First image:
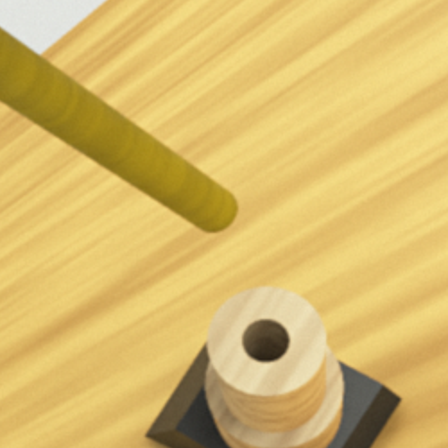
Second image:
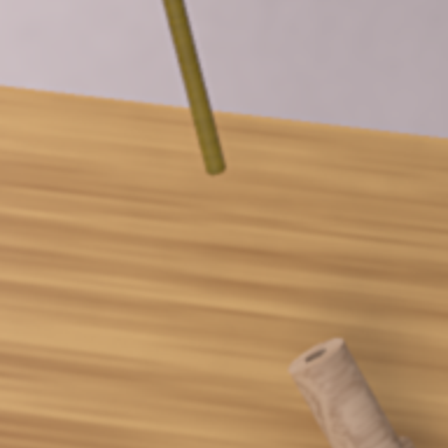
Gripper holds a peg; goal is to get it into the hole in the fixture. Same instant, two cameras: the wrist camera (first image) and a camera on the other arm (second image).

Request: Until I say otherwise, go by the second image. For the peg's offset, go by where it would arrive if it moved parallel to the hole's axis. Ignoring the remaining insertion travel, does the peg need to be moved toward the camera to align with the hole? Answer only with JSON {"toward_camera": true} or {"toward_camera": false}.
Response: {"toward_camera": false}

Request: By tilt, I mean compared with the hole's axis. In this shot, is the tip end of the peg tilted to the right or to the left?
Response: It's tilted to the left.

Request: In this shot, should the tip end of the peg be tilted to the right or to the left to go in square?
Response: It should be tilted to the right.

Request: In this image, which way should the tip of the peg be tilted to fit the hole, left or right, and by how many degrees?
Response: Right, 14 degrees

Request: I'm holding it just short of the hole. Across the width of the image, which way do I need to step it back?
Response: To the left.

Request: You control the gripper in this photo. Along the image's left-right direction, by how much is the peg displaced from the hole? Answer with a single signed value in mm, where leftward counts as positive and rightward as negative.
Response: -1 mm

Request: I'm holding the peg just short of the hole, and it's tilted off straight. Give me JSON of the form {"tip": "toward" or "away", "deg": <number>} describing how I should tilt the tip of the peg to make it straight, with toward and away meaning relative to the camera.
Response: {"tip": "toward", "deg": 10}
